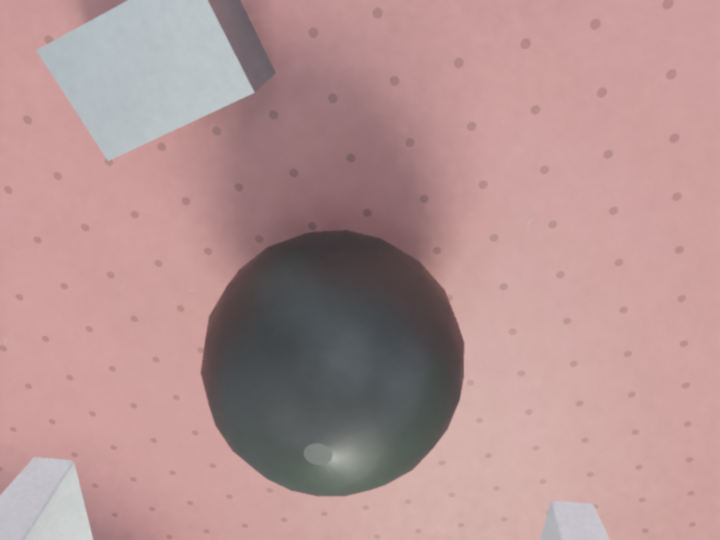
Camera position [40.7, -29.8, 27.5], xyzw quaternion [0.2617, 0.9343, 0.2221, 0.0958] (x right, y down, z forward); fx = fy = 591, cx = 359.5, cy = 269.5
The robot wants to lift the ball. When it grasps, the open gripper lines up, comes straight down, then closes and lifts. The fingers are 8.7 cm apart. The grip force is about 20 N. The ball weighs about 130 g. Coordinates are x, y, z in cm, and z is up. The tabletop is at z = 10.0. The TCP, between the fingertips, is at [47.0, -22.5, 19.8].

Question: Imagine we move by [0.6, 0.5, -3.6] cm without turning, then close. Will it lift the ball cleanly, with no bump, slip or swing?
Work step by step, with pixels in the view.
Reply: Open fingertips: [149, 408] and [493, 436]
Their height above the table: 6.2 cm
Way in: clear.
The fingers overlap it by 1.2 cm from their tips.
They meet a corner or a slope.
That's too steep for friction to hold.
Answer: No.

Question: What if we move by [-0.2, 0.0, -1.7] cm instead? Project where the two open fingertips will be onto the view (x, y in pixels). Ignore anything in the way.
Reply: [127, 438] and [530, 471]

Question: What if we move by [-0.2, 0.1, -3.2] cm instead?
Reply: [156, 395] and [519, 424]

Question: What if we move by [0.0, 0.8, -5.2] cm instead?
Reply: [193, 367] and [511, 392]
